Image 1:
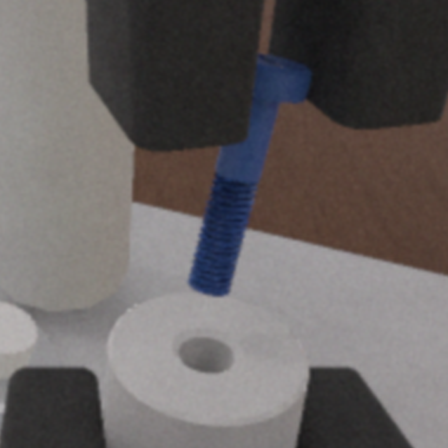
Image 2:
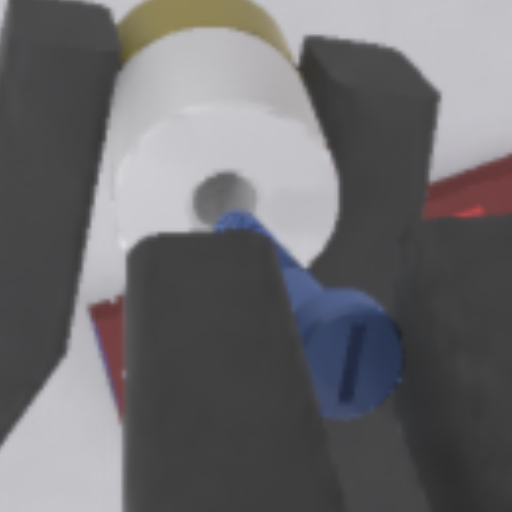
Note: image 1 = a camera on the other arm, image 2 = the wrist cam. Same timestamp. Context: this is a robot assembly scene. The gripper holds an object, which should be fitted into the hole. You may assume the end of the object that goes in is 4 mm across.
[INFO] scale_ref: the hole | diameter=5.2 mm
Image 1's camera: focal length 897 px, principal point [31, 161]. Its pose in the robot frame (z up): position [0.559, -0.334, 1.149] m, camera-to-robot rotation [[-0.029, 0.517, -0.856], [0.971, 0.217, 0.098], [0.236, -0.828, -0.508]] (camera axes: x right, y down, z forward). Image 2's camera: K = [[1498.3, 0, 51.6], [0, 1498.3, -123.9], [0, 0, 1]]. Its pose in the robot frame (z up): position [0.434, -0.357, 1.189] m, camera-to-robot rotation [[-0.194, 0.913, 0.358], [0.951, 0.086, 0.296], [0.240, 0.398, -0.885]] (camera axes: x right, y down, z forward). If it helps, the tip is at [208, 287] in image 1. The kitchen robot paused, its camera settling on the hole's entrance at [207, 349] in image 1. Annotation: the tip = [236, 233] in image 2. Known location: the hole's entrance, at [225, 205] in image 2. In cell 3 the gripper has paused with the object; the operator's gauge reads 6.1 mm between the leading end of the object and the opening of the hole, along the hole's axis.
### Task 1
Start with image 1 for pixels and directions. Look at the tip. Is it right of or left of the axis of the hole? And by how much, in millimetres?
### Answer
left, 0.6 mm

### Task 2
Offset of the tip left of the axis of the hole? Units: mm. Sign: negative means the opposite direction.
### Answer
0.6

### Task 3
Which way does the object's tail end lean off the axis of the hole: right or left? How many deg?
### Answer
right, 7.0°

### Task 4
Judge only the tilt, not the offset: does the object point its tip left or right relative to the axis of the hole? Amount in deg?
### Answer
left, 7.0°

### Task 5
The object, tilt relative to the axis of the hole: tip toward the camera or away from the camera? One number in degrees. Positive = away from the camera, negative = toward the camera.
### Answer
-13.7

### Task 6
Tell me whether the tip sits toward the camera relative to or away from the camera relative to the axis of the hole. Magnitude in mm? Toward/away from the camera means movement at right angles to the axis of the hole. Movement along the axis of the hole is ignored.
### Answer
away, 1.2 mm

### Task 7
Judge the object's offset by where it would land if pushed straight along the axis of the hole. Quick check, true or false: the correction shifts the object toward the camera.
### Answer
True
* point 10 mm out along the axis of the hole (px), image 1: [217, 259]
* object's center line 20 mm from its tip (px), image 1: [263, 71]
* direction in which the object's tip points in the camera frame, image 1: [-0.18, 0.94, 0.29]
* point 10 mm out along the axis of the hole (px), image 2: [243, 278]
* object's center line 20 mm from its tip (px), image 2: [345, 357]
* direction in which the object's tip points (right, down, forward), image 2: [-0.22, -0.15, 0.96]
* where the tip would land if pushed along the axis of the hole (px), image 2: [225, 191]
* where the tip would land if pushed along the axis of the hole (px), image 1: [201, 340]

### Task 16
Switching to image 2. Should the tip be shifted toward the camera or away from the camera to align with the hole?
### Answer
away
